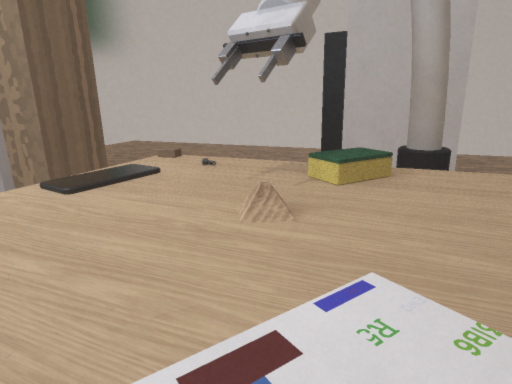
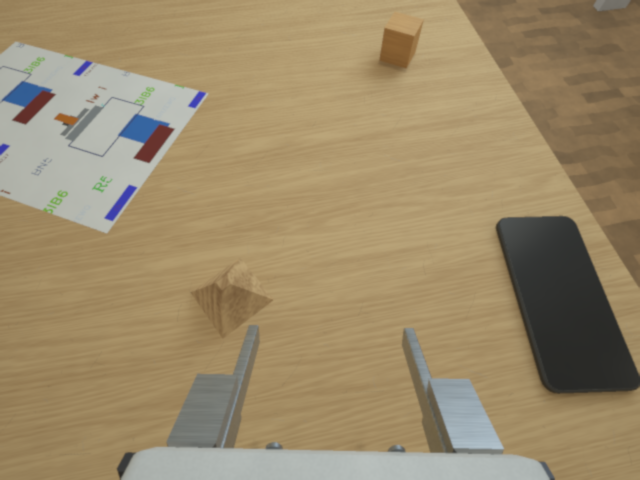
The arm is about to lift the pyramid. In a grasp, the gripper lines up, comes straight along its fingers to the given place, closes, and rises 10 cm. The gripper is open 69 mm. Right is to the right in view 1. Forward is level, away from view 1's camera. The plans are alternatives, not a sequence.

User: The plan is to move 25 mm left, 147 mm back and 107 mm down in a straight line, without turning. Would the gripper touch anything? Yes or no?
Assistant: No

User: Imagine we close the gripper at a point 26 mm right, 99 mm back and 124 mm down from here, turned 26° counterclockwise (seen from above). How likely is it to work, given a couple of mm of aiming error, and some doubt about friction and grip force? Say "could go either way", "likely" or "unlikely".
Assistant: could go either way
